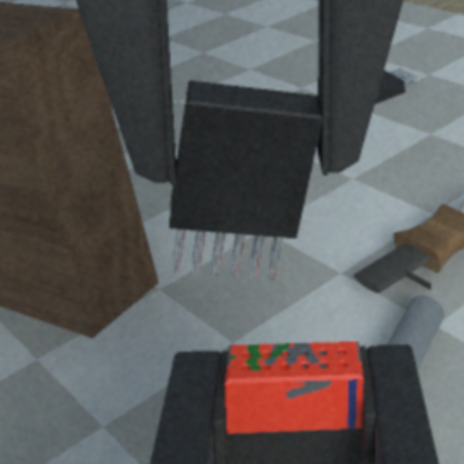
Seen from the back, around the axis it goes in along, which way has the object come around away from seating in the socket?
Counterclockwise
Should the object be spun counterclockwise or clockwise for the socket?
Clockwise
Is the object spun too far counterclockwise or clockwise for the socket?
Counterclockwise
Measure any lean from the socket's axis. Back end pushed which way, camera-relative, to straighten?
Away from the camera.
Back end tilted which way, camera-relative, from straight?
Toward the camera.
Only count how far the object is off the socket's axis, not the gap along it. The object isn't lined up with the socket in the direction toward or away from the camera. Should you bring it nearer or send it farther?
Nearer
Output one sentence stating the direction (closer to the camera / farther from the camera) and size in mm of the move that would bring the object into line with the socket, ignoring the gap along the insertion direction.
Move it 5 mm closer to the camera.
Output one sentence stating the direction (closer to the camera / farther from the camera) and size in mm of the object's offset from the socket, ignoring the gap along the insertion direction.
The object is 5 mm farther from the camera.
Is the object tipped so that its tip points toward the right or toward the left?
Its tip points toward the left.
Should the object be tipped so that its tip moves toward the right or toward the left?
Its tip should move toward the right.
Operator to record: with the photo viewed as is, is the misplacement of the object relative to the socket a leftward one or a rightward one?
Leftward
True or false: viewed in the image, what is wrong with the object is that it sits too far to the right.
False
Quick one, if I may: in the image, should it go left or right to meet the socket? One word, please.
right
